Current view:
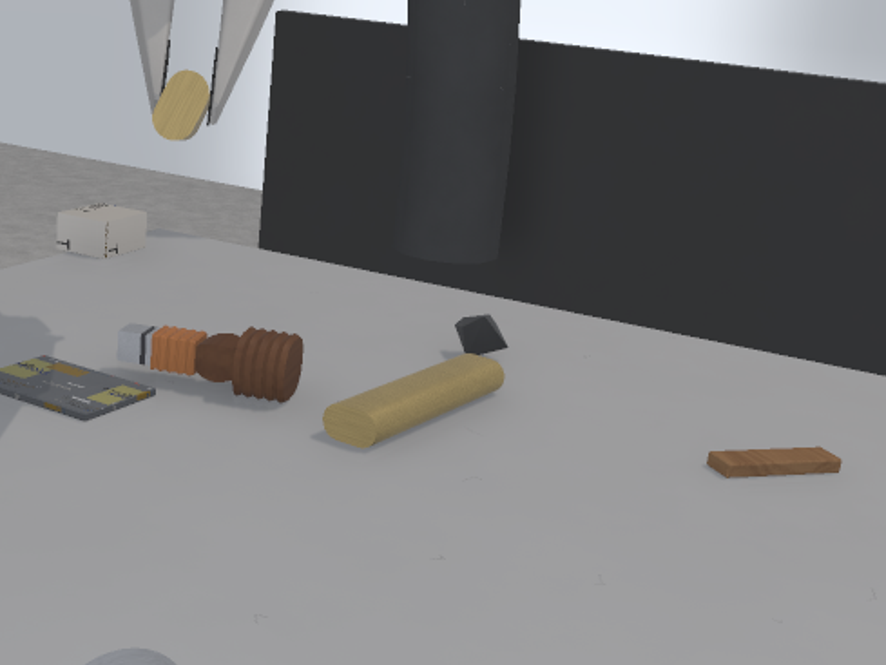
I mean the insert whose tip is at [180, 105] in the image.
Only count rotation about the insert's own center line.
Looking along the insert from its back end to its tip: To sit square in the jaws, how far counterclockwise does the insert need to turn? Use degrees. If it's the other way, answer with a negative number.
-20
